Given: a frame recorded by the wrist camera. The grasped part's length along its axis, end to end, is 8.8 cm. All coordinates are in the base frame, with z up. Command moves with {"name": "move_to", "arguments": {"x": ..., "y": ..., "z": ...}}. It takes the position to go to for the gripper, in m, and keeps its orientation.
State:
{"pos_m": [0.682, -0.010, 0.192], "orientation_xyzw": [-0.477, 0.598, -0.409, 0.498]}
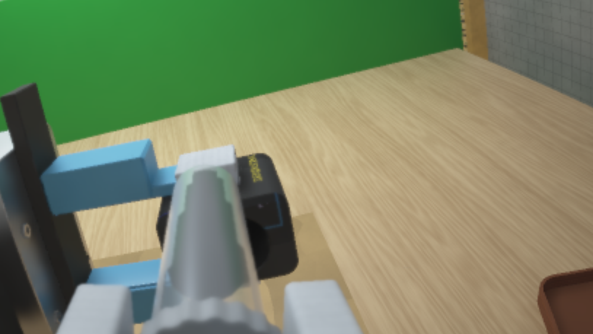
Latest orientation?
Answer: [-0.477, 0.598, -0.409, 0.498]
